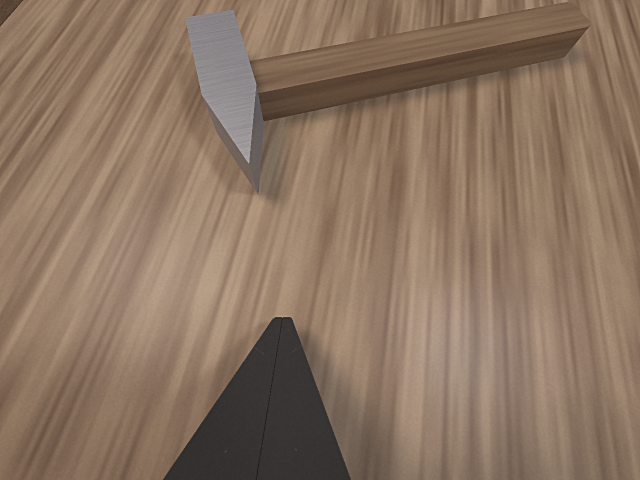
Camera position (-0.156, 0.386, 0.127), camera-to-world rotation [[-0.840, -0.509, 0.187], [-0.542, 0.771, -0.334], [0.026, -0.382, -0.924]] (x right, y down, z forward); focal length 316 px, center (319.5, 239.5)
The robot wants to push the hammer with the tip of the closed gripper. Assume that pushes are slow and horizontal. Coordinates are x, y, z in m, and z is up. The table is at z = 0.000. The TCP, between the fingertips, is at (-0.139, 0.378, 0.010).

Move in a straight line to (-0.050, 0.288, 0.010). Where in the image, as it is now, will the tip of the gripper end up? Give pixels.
(243, 74)

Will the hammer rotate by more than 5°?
Yes.
